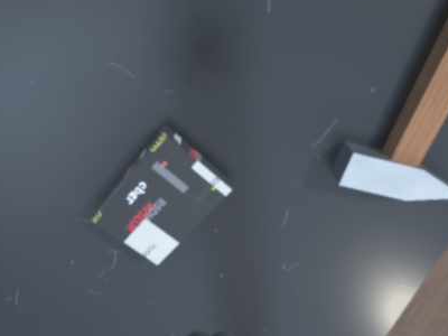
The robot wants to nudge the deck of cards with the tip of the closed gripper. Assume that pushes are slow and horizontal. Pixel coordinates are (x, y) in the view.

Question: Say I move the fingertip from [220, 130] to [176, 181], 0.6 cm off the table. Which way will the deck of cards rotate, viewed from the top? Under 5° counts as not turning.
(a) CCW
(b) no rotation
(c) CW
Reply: b
